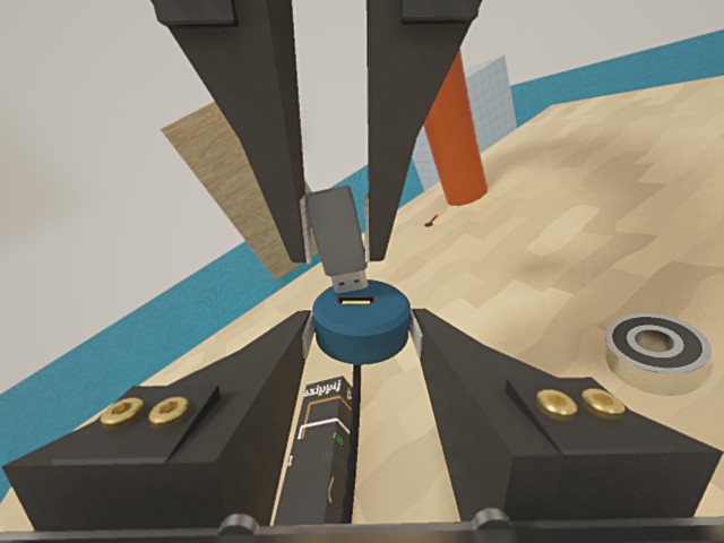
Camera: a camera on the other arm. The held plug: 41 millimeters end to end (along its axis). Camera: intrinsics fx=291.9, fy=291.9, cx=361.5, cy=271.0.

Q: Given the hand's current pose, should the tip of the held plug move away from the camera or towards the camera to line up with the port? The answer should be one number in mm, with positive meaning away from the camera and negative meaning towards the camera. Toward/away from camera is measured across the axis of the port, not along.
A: -2.4
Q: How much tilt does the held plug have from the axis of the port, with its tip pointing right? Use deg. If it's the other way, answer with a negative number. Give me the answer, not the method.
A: 10
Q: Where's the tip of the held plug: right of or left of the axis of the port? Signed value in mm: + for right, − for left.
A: -1.8
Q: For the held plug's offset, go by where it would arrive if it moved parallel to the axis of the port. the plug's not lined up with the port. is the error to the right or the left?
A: to the left
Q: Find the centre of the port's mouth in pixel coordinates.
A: [356, 300]
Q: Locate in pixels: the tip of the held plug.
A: [351, 288]
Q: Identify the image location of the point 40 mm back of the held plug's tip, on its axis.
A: [327, 192]
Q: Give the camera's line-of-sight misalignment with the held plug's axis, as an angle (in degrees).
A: 61 degrees
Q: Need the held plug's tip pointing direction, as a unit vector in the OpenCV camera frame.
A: [0.19, 0.87, 0.45]
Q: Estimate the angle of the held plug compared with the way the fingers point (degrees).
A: 10 degrees
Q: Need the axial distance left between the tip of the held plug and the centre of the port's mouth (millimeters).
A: 4.4 mm
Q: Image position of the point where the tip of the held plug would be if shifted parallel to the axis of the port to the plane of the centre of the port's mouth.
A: [351, 297]
